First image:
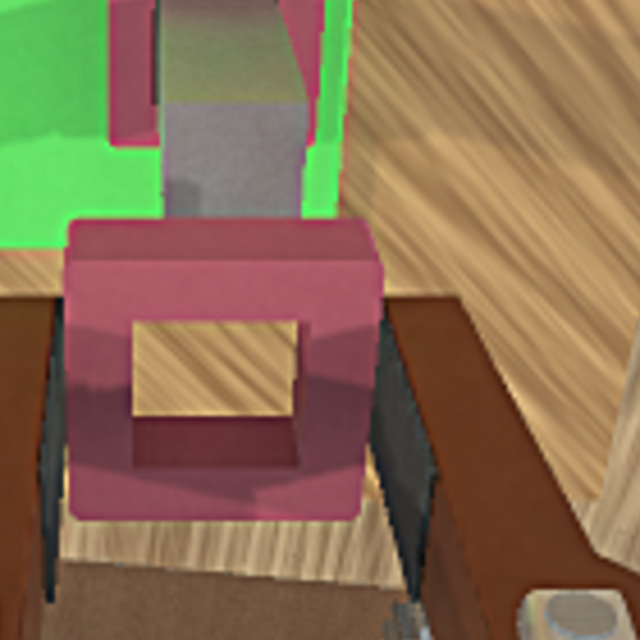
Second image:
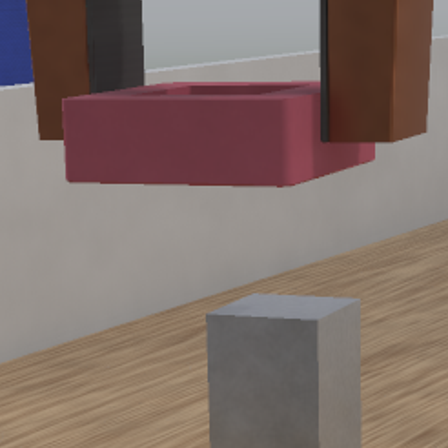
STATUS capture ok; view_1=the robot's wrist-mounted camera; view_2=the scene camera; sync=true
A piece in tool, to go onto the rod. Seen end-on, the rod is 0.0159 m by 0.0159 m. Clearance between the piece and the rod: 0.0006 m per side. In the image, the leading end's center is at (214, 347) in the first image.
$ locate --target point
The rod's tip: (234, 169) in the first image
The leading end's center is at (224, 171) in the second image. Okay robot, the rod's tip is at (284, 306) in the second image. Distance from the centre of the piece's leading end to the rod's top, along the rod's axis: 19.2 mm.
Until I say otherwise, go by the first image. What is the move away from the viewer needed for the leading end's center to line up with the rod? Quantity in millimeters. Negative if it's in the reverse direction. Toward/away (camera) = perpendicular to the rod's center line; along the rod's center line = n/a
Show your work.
The first image: leading end at (214, 347), rod at (234, 169)
The second image: leading end at (224, 171), rod at (284, 306)
Let g be the gap along the axis, d the offset away from the first image's camera, and s the offset to the right in the first image
s ≈ -4.5 mm
In the first image it looks 17.9 mm out along the axis: 0.39 g + 0.92 d + 0.03 s = 17.9
In the second image it looks 17.1 mm out along the axis: 0.98 g - 0.18 d - 0.05 s = 17.1
Solving: g = 19.3 mm, d = 11.4 mm
So: -11.4
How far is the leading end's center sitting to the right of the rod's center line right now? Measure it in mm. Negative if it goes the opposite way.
-4.5
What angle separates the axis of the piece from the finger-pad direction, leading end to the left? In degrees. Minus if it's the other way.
0
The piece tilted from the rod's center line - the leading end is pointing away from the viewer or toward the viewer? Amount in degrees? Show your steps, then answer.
If it were straight, the piece would be seen about 30° from end-on
It's seen about 30° from end-on
Its tail end leans 30 - 30 = 0°
So: 0°
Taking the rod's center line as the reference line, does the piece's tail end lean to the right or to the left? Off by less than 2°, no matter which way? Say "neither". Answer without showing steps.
neither
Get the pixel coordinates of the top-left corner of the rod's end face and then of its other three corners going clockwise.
(164, 102), (309, 102), (300, 234), (162, 234)
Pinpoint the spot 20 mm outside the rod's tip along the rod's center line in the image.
(246, 246)
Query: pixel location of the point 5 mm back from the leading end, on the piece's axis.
(216, 372)
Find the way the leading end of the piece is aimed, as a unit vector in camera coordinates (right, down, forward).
[0.00, -0.51, 0.86]
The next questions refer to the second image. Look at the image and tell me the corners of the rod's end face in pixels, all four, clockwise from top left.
(205, 313), (253, 293), (360, 298), (317, 320)
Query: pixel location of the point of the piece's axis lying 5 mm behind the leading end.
(223, 130)
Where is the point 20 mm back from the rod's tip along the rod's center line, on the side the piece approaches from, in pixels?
(281, 155)
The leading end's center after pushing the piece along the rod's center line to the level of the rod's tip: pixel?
(228, 321)
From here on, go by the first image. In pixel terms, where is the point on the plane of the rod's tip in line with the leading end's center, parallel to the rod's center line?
(206, 266)
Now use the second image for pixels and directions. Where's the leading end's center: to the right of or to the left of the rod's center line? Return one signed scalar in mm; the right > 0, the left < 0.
-7.4
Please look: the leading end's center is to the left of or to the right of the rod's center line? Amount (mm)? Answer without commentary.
Left, 7.4 mm
